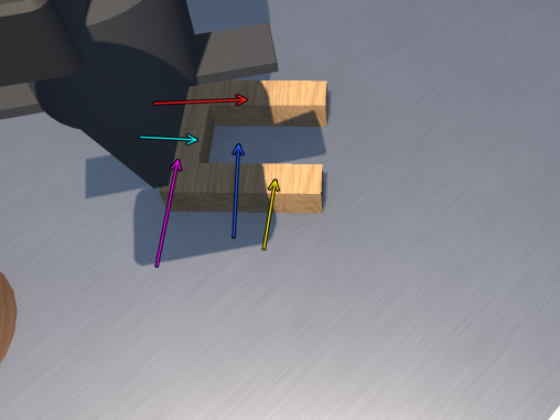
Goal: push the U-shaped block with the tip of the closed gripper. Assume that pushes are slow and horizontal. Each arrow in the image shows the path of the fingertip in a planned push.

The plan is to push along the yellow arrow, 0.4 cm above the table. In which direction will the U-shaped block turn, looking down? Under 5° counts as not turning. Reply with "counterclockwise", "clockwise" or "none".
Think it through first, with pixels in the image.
The push goes from (263, 248) to (275, 180).
In the image, it goes mostly up.
The center of mass is at (238, 143). Projected to the push's height, it's at (239, 149).
The push's line passes right of the center of mass.
Pushing up, right of the center of mass, turns it counterclockwise.
Answer: counterclockwise
